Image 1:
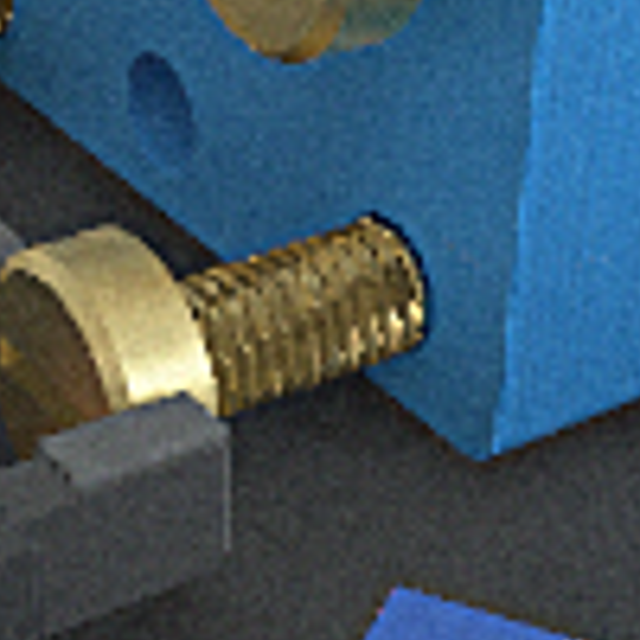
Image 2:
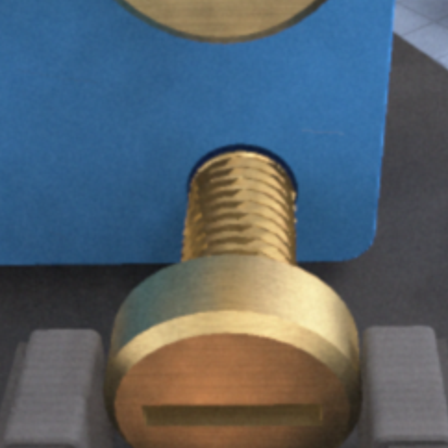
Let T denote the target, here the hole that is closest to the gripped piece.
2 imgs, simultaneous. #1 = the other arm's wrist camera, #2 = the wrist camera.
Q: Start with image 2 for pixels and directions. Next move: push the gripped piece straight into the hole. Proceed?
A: Yes. It's lined up and straight, so push it straight in.
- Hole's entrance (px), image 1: (387, 284)
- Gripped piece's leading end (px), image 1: (385, 286)
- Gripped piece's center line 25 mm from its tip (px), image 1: (236, 335)
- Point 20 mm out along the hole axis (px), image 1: (268, 324)
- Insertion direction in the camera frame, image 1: [0.83, -0.25, 0.50]
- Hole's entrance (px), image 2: (242, 191)
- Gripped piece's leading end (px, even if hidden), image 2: (241, 193)
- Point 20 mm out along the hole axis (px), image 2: (239, 262)
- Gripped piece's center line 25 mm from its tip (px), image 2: (238, 283)
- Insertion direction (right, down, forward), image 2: [0.01, -0.74, 0.67]
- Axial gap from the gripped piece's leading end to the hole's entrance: 0.2 mm
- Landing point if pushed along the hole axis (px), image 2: (241, 193)
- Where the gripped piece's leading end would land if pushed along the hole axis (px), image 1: (386, 285)
